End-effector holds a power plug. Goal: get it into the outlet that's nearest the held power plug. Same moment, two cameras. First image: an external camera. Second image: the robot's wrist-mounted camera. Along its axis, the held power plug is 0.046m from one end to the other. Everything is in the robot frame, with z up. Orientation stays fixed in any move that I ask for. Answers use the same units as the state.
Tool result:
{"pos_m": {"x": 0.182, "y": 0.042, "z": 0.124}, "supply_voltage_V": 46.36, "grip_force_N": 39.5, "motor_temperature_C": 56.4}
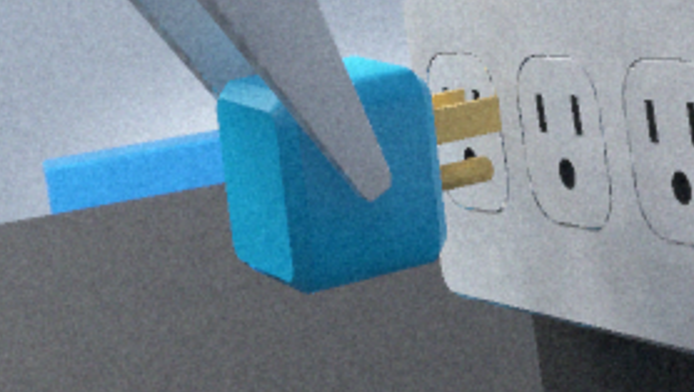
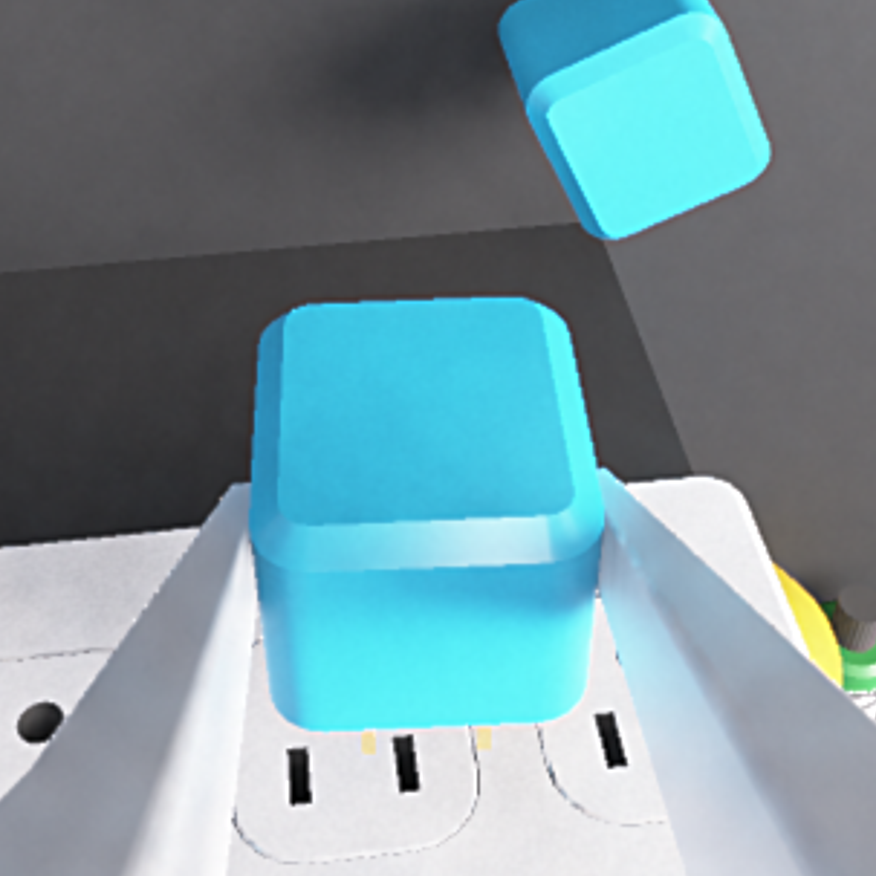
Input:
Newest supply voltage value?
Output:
46.36 V
